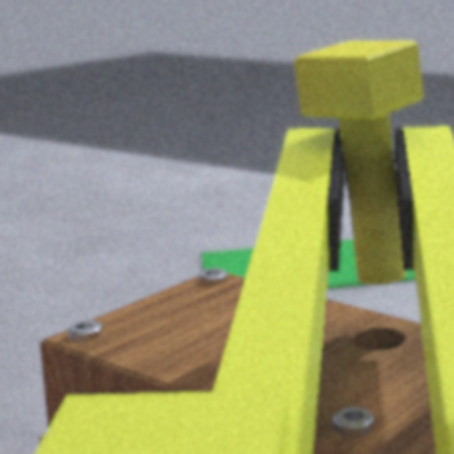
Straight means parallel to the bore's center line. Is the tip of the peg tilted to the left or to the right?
The tip is tilted to the right.

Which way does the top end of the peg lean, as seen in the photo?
Left

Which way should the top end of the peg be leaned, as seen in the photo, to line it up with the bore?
Right

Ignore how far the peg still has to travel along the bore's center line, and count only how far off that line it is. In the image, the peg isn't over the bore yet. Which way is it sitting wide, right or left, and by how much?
Right, 0.7 mm

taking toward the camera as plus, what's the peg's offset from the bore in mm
-4.6 mm

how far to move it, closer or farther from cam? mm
closer, 4.6 mm

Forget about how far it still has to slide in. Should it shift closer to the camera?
Yes
